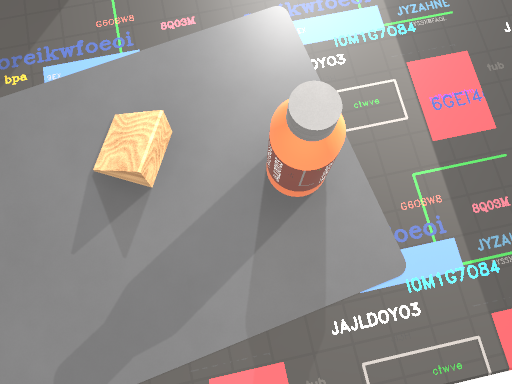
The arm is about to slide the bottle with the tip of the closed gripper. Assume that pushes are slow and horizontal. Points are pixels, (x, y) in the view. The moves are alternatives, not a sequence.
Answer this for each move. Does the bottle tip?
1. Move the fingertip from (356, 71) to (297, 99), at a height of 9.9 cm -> Yes.
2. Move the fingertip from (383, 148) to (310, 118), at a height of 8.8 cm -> Yes.
